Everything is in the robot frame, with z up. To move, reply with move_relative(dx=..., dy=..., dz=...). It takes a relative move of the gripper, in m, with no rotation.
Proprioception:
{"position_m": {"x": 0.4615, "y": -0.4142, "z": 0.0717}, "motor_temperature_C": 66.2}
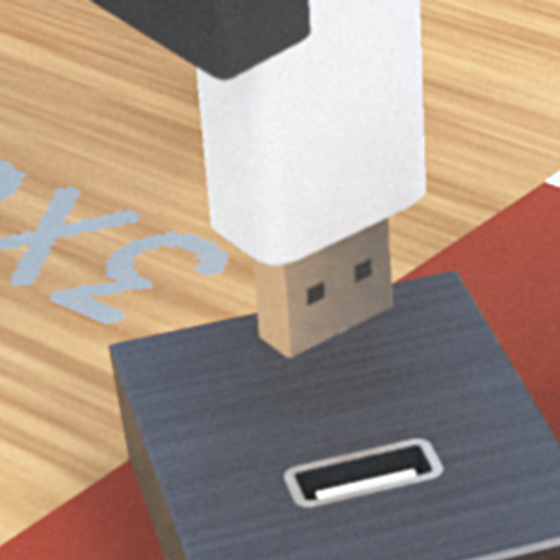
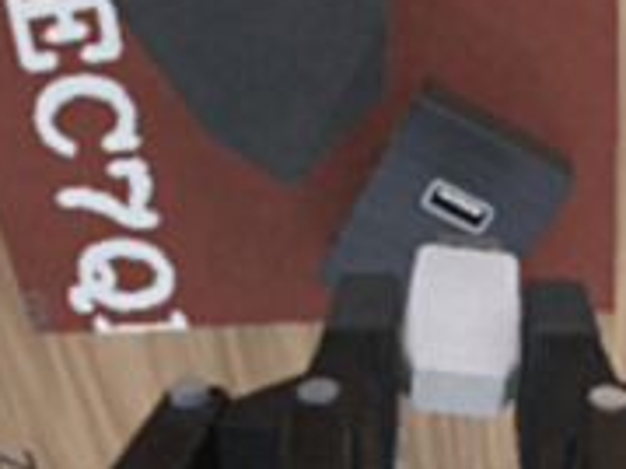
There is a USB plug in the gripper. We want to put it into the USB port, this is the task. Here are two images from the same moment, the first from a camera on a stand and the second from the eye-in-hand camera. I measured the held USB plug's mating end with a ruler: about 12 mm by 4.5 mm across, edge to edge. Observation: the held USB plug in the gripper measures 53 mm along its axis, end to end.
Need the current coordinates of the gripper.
{"x": 0.4615, "y": -0.4142, "z": 0.0717}
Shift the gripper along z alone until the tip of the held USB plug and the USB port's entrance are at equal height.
move_relative(dx=0.0000, dy=0.0000, dz=-0.0184)
